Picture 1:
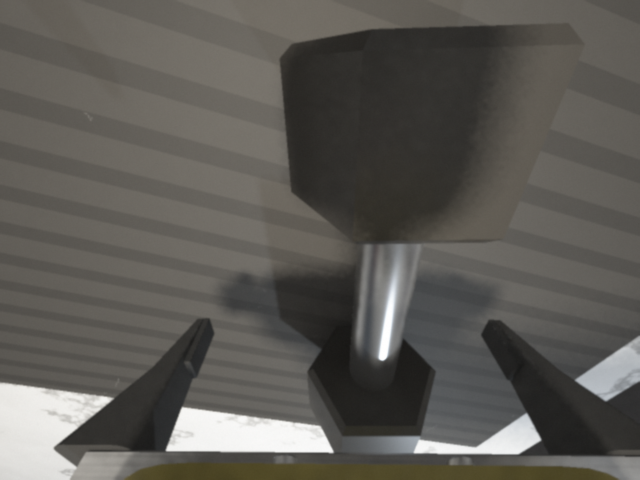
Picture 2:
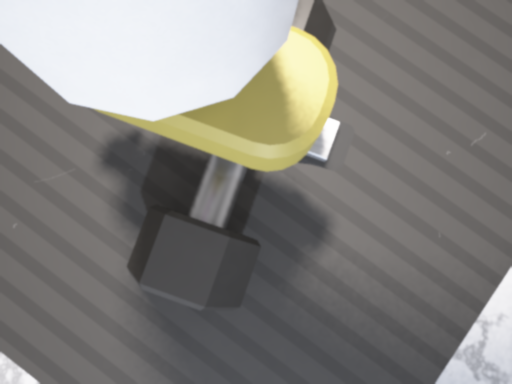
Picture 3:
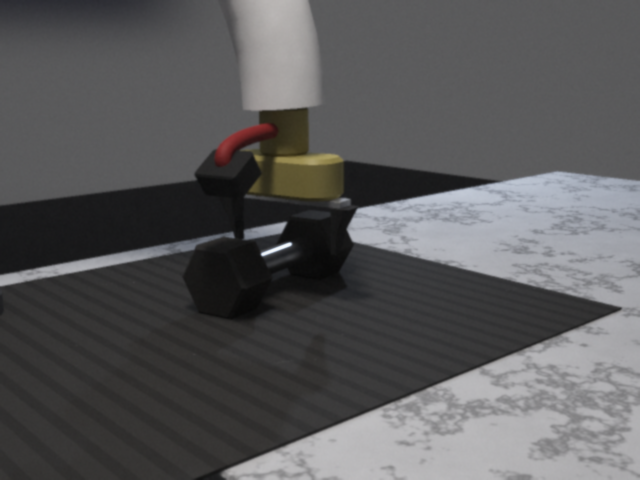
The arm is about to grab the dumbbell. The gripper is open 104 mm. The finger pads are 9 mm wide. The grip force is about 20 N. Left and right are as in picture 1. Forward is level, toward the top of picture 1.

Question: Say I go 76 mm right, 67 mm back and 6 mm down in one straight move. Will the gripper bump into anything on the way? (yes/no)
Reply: yes
